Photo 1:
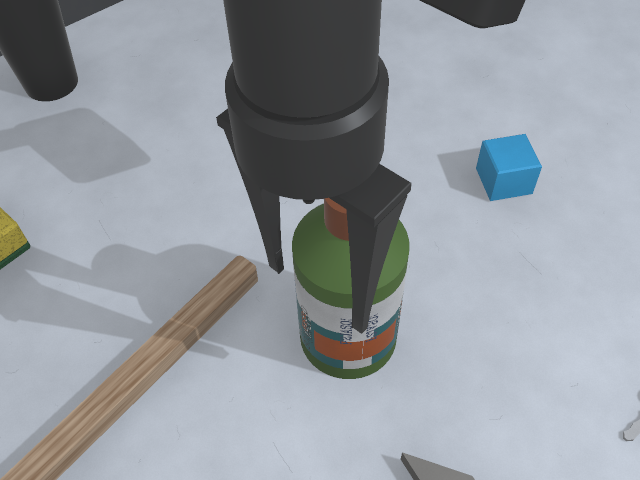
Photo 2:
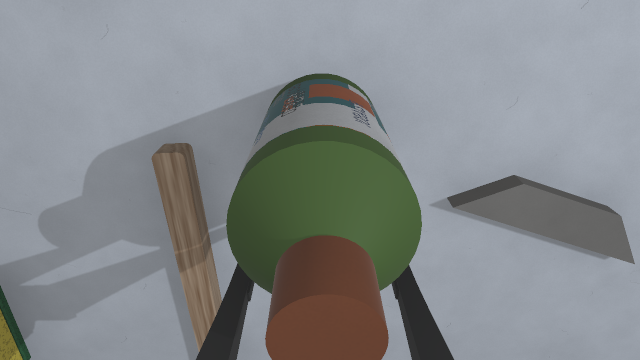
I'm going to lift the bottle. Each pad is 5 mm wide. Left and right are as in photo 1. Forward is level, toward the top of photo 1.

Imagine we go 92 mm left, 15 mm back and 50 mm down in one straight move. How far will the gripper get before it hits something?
All the way
